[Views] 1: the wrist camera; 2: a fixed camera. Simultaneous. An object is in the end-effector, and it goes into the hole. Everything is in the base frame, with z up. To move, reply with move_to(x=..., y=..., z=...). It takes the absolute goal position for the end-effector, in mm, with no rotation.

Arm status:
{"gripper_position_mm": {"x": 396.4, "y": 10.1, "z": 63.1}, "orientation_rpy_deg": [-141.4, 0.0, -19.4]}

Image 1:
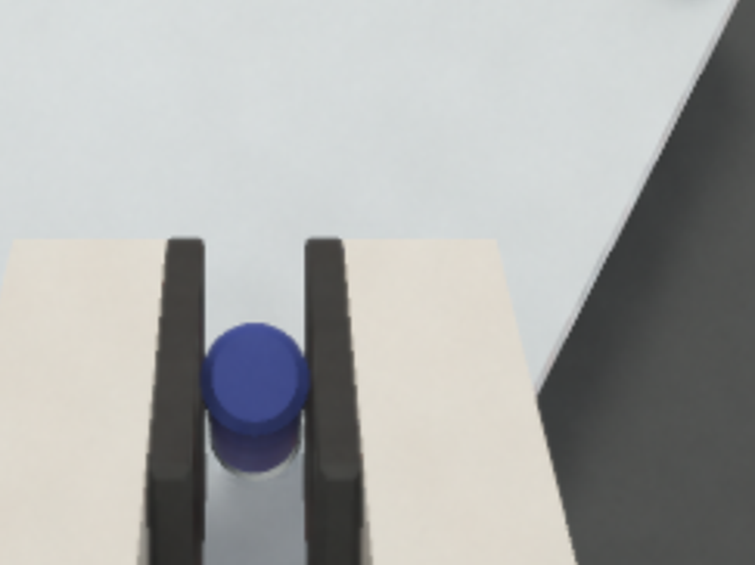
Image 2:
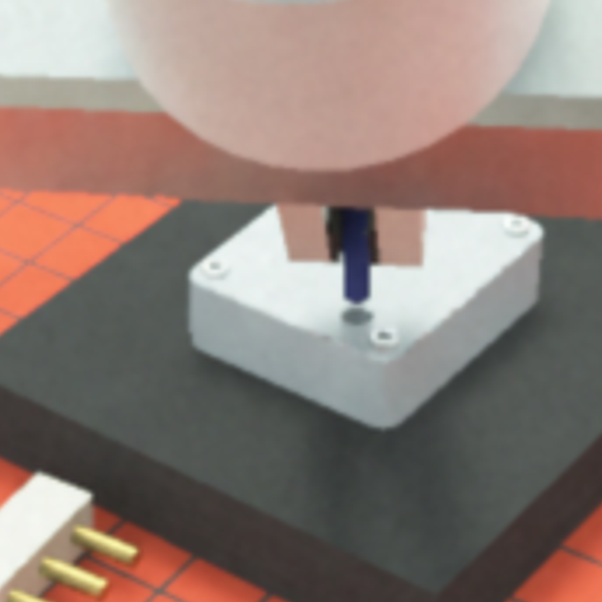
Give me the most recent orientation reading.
[-141.4, 0.0, -19.4]
